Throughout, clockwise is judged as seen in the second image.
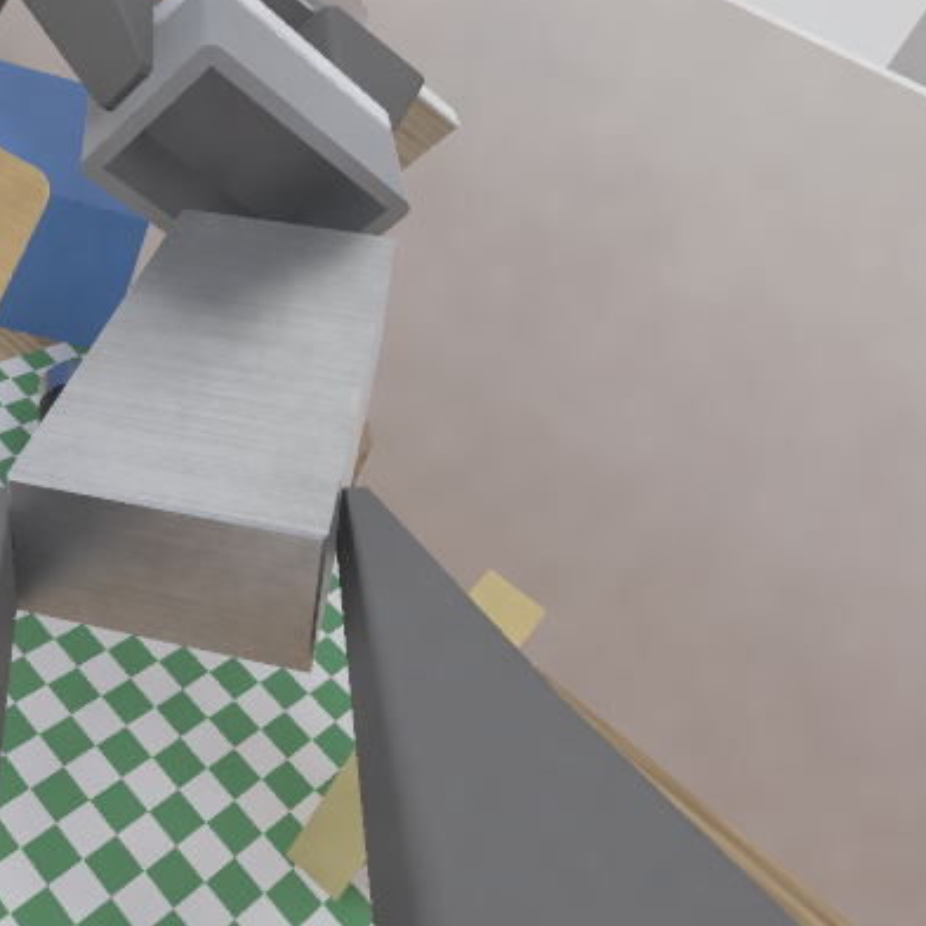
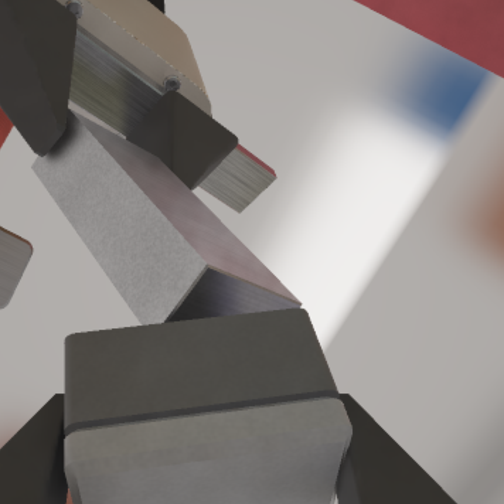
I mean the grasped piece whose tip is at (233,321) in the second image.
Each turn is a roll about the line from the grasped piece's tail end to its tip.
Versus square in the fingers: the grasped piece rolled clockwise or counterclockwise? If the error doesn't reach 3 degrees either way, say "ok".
ok
